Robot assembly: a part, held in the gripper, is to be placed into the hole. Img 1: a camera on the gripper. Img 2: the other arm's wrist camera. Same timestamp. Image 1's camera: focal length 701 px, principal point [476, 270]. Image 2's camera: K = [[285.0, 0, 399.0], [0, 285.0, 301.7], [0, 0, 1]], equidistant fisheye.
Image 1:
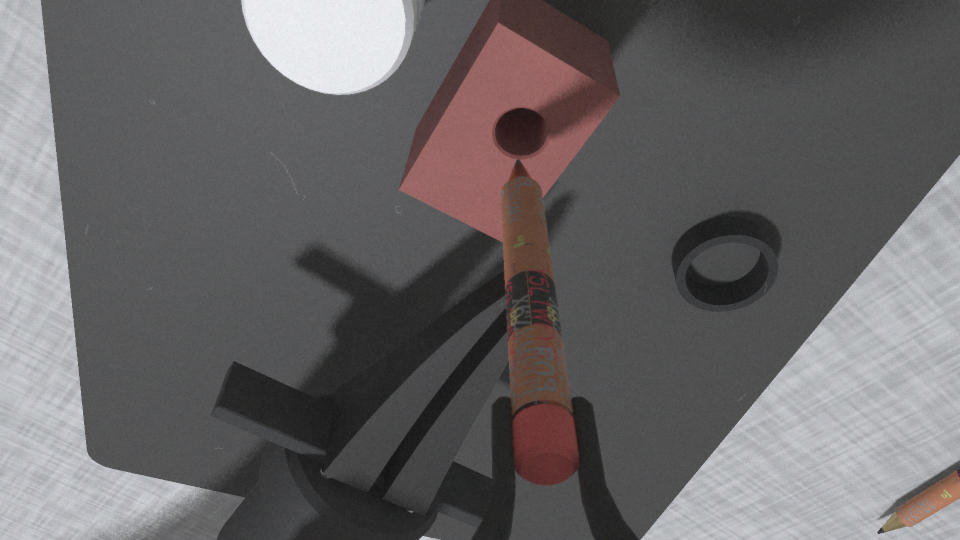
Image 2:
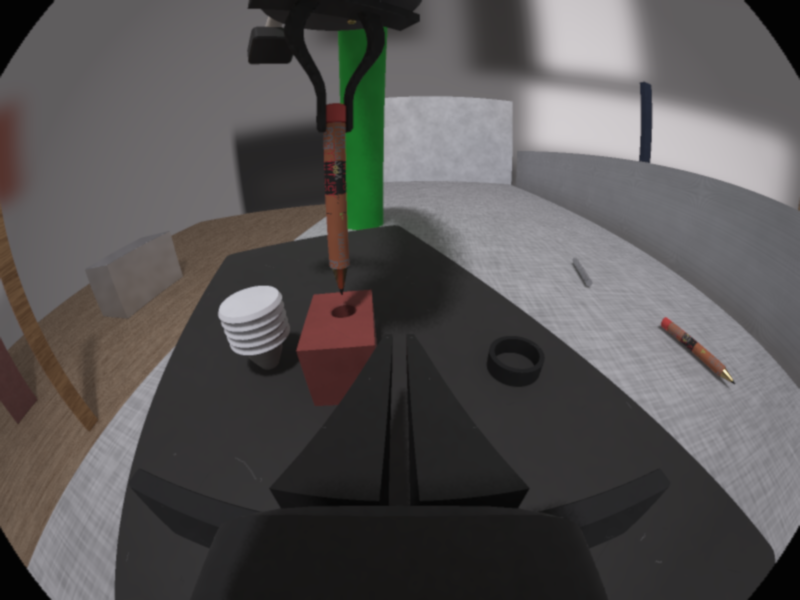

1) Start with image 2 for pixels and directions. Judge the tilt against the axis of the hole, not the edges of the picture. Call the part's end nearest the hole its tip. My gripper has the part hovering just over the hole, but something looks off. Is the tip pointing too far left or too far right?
Too far left.
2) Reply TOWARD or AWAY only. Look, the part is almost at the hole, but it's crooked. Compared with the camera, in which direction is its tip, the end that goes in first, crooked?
TOWARD
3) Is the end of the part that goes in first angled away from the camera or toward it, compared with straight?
toward
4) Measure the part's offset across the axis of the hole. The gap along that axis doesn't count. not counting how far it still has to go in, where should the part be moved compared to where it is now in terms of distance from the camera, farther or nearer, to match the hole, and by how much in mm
farther, 2 mm
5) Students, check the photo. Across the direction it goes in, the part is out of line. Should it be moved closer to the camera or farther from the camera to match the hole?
Farther
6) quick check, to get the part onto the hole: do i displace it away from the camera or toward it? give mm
away from the camera, 2 mm
